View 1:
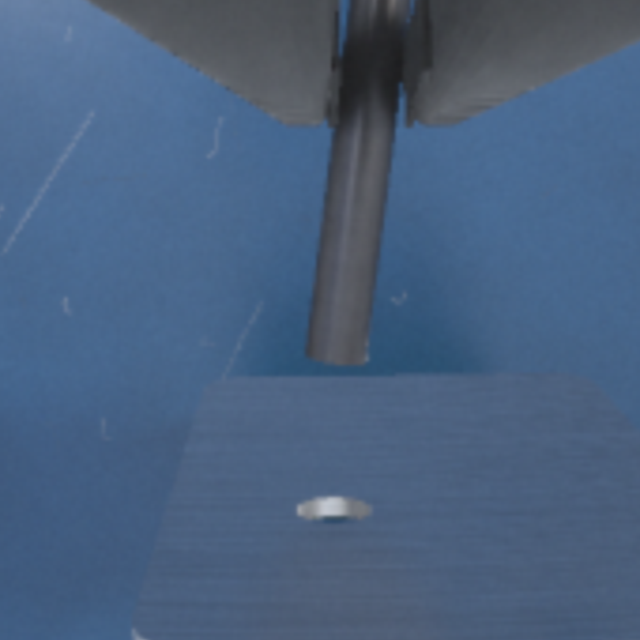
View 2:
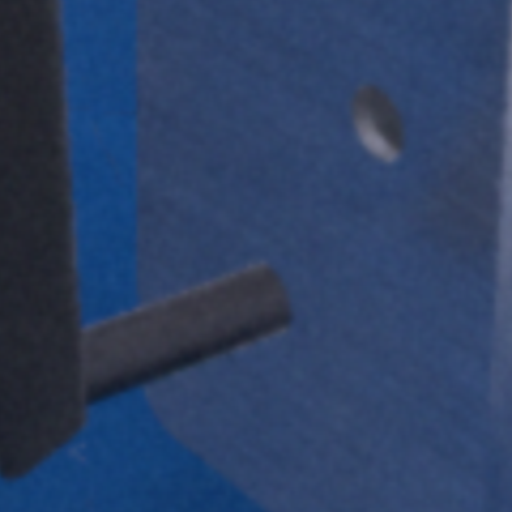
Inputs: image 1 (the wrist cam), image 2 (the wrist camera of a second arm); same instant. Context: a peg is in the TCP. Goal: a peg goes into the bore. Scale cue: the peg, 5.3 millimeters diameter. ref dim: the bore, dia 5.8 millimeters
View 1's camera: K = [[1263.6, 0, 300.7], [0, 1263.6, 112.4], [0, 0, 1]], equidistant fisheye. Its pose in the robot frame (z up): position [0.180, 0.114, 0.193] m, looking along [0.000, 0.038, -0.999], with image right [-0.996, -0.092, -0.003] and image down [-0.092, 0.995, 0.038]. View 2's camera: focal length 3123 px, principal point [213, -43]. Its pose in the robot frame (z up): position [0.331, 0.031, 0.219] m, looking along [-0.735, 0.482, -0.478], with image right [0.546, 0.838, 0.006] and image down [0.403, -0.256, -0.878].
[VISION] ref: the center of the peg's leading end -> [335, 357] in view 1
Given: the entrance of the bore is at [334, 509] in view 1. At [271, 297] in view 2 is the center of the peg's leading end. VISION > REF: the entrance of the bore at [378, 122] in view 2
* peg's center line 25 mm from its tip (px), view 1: [372, 66]
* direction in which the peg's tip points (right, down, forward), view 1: [-0.12, 0.99, 0.01]
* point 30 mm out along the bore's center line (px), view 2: [46, 264]
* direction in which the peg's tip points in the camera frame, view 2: [0.85, -0.27, 0.45]
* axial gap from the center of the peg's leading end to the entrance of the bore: 9.6 mm
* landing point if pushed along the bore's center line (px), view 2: [370, 252]
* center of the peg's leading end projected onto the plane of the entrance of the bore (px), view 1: [335, 464]

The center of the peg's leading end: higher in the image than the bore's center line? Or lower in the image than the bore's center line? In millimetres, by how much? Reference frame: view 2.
lower, 8.6 mm

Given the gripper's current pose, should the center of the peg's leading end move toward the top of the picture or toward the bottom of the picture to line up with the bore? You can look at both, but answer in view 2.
up

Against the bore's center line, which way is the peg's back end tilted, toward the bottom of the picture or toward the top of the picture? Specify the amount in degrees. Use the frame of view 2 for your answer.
up, 4°

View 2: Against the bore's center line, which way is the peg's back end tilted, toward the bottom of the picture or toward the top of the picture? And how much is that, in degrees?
up, 4°

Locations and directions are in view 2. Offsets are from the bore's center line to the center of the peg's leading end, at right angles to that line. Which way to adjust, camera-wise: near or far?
Near.

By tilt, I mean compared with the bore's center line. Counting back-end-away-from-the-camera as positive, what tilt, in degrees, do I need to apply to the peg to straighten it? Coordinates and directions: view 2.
-6 degrees

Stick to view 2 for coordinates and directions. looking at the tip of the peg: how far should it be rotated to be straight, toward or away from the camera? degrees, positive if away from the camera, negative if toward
+6°

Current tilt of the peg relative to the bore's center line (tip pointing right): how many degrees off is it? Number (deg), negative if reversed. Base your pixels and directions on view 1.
-7
